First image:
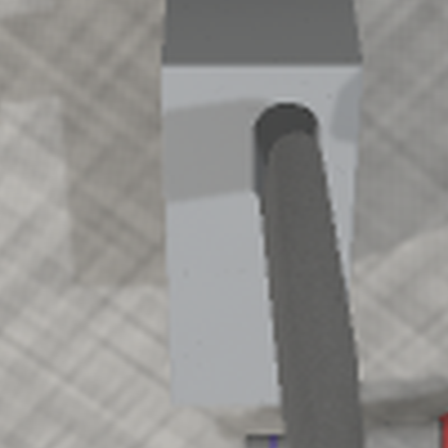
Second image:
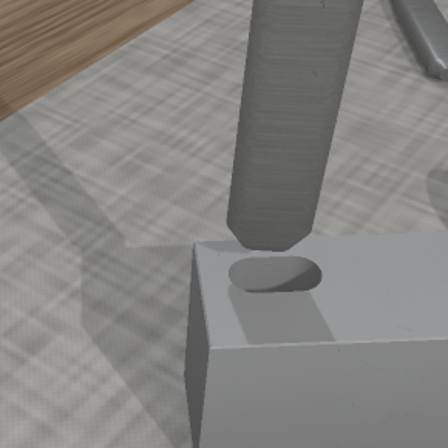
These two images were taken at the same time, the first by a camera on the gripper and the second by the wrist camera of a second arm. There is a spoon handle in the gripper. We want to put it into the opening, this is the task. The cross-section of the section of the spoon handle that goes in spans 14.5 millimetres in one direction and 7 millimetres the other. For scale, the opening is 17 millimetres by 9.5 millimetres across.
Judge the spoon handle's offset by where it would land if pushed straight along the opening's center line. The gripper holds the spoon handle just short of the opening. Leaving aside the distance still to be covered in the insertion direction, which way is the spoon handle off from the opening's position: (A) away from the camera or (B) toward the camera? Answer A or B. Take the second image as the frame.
B
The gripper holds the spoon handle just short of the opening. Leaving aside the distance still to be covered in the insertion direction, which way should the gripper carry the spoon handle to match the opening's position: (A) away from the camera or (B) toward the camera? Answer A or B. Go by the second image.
A
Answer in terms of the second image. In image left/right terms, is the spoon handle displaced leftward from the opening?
Yes
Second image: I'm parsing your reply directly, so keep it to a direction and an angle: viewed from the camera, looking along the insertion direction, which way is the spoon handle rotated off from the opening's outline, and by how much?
clockwise 9°
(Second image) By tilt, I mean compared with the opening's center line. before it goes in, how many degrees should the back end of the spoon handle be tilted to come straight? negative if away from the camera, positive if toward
+2°
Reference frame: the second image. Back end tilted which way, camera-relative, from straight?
Away from the camera.
